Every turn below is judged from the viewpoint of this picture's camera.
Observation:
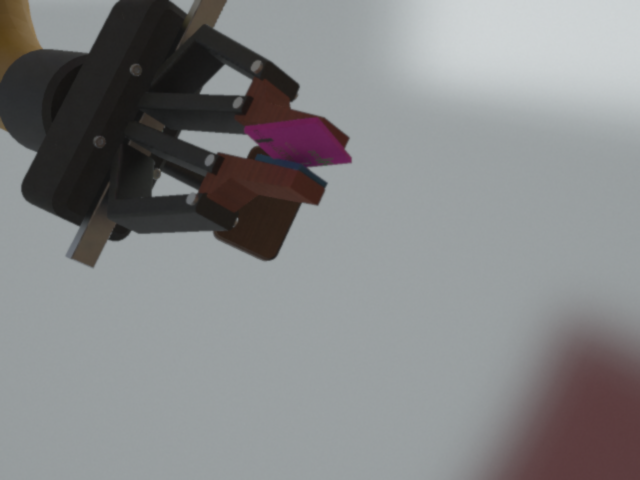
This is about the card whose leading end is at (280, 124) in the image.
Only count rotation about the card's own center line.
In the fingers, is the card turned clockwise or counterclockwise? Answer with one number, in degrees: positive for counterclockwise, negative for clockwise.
24
